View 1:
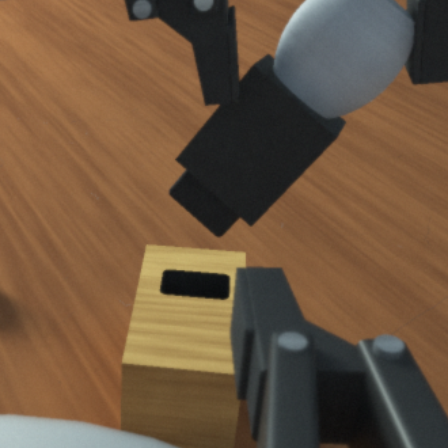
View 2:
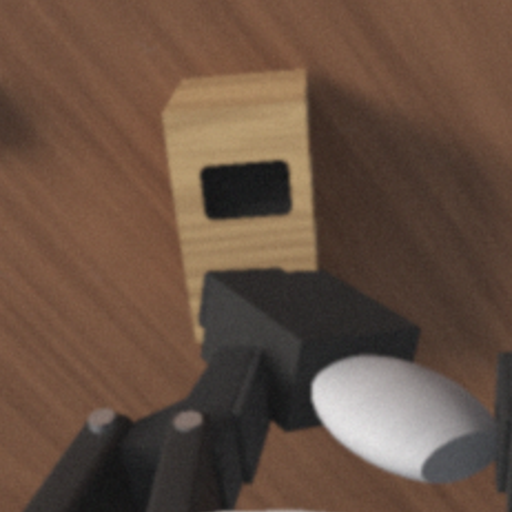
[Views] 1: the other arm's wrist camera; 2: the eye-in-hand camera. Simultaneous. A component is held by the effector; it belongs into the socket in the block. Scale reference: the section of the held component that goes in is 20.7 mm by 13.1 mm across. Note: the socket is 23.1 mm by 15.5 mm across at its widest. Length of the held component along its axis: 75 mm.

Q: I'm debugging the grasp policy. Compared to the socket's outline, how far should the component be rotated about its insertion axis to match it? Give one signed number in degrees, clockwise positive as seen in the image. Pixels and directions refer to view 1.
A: -17°

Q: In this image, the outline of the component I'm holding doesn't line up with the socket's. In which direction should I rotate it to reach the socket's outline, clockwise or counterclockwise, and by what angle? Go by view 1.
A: Counterclockwise, 17°.

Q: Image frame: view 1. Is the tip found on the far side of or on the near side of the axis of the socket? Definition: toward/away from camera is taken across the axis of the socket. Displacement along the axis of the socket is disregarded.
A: Near side

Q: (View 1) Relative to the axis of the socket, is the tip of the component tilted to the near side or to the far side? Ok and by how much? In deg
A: Far side, 1°

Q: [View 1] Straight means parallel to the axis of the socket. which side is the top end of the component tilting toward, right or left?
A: right

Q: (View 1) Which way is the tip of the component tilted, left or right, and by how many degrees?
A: Left, 34 degrees

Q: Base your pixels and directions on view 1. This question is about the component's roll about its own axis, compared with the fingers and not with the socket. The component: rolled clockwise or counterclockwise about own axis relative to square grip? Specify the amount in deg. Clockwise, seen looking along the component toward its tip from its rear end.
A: Clockwise, 17°
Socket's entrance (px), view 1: (195, 284)
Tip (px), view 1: (198, 209)
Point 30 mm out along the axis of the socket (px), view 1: (202, 205)
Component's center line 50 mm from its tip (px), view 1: (316, 77)
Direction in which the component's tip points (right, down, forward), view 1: [-0.53, 0.62, 0.58]
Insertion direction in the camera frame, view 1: [0.01, 0.80, 0.60]
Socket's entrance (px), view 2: (246, 190)
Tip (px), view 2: (239, 294)
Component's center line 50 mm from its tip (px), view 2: (373, 392)
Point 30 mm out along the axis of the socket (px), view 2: (237, 238)
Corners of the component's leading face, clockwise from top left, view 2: (204, 271), (279, 267), (271, 317), (197, 323)
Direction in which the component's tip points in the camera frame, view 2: [-0.62, -0.45, 0.65]
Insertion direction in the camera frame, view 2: [-0.08, -0.58, 0.81]
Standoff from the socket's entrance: 35.0 mm
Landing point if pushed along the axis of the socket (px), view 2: (248, 232)
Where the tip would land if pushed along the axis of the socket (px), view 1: (191, 304)

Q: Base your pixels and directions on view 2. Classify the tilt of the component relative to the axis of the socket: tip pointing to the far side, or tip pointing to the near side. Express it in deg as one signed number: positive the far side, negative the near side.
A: 9

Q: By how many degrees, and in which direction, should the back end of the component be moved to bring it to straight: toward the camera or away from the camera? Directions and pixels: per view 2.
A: 9°, away from the camera
